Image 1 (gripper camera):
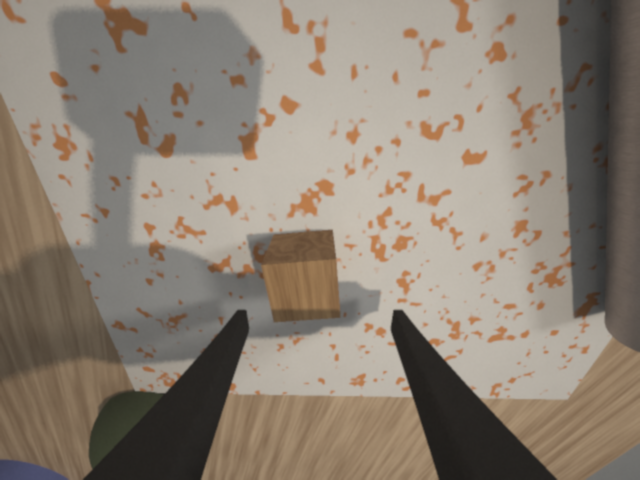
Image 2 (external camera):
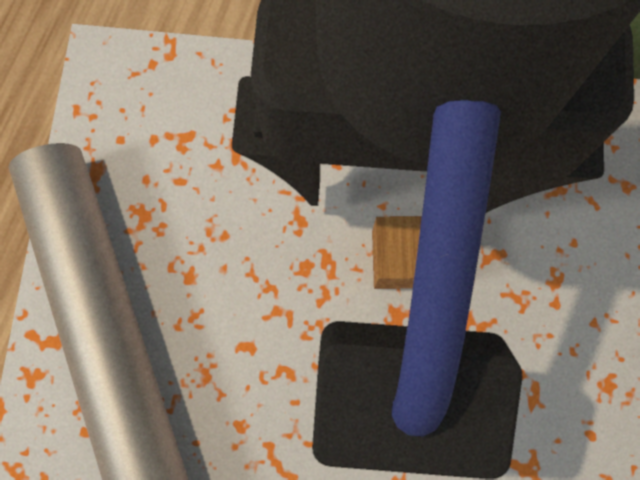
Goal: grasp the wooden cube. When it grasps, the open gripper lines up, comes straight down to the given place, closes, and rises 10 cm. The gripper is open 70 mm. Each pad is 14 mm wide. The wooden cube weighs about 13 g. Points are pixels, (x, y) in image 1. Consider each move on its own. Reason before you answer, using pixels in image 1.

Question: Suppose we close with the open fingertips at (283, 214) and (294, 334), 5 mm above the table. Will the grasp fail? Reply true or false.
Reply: Way in: clear.
The fingers overlap it by 23 mm from their tips.
Width at the pads: 28 mm
Once gripped, the pads press on it head-on.
Weight: about 13 g
Center of mass: (304, 273), 10 mm horizontally from the middle of where it's gripped
The pads can hold that.
Answer: false

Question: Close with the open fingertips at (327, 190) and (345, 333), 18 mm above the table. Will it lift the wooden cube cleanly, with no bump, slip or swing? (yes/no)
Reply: Way in: clear.
The fingers overlap it by 10 mm from their tips.
Width at the pads: 27 mm
Once gripped, the pads press on it head-on.
Weight: about 13 g
Center of mass: (304, 273), 12 mm horizontally from the middle of where it's gripped
The pads can hold that.
Answer: yes

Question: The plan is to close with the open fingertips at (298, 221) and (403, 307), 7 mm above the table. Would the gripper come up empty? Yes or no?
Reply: Way in: clear.
The fingers overlap it by 21 mm from their tips.
They meet a corner or a slope.
That's too steep for friction to hold.
Answer: Yes

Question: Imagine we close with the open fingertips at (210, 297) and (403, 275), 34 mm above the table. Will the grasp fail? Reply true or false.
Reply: Way in: clear.
Between the pads: nothing. They close 6 mm short of it.
Answer: true

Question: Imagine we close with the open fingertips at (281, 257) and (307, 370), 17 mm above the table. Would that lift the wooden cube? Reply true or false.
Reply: Way in: a finger hits the wooden cube at (261, 267).
Answer: false

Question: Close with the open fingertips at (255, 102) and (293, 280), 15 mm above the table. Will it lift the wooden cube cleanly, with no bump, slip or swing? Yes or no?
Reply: Way in: a finger hits the wooden cube at (305, 302).
Answer: No
